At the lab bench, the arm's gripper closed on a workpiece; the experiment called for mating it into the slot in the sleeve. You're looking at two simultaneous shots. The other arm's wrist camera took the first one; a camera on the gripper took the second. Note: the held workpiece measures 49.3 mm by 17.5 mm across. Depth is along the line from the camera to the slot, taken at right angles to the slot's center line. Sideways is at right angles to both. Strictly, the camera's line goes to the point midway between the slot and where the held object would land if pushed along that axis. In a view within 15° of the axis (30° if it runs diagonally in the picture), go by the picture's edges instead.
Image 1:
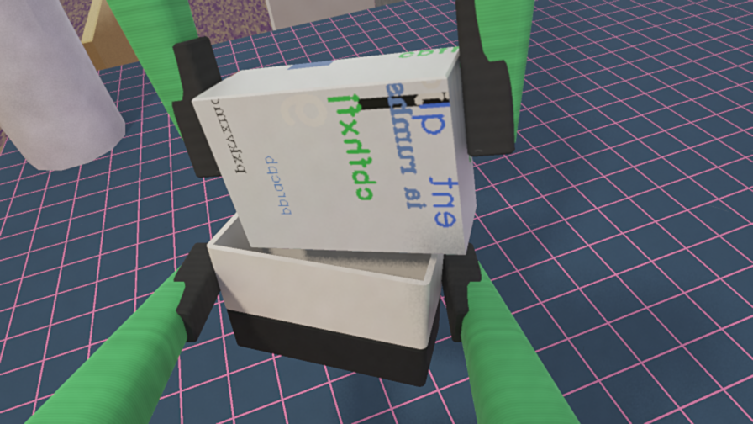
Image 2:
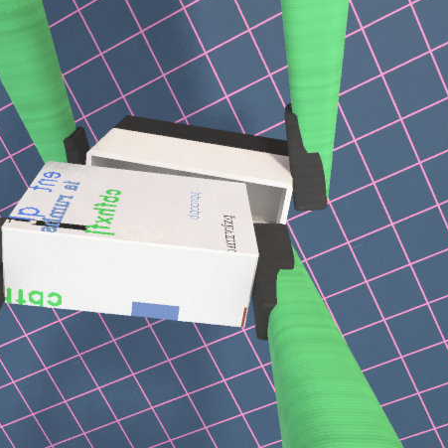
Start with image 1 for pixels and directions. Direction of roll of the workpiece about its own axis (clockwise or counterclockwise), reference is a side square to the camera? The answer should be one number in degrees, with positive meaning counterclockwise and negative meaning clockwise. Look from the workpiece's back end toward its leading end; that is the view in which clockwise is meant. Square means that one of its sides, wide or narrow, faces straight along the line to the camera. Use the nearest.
-25.9
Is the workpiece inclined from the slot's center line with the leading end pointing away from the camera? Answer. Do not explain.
No
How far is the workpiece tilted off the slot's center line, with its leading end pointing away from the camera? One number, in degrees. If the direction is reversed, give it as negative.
-3.7
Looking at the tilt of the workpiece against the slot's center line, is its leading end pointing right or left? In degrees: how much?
Right, 8.3 deg
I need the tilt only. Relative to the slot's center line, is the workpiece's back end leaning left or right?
Left
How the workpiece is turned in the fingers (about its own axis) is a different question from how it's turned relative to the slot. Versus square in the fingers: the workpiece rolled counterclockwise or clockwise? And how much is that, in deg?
Clockwise, 5.6 deg
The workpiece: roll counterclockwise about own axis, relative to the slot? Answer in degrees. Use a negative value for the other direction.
-0.3
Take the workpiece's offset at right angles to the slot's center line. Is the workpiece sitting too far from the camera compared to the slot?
No
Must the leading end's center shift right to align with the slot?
No
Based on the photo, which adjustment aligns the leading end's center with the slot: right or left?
Left
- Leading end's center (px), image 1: [362, 228]
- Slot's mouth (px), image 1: [327, 236]
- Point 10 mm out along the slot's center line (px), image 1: [323, 201]
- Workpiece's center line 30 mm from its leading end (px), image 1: [331, 101]
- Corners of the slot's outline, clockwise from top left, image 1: [251, 201], [439, 228], [423, 280], [212, 244]
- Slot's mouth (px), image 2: [183, 205]
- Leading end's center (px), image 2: [144, 203]
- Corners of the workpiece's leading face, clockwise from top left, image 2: [47, 160], [245, 182], [234, 243], [47, 222]
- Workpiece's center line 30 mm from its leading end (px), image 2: [131, 265]
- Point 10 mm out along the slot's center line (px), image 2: [176, 221]
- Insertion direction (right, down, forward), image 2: [0.17, -0.40, 0.90]
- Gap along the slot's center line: 5 mm
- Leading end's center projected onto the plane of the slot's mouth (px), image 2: [148, 195]
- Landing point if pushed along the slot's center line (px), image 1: [363, 244]
